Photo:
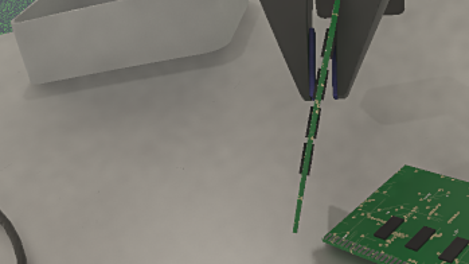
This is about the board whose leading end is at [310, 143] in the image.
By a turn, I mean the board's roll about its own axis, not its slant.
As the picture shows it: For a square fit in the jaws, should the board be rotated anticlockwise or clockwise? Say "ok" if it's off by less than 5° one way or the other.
anticlockwise
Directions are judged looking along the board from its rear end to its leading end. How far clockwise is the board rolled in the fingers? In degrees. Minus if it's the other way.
-16
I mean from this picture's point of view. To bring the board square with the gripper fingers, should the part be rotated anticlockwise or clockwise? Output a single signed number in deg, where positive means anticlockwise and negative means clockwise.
16
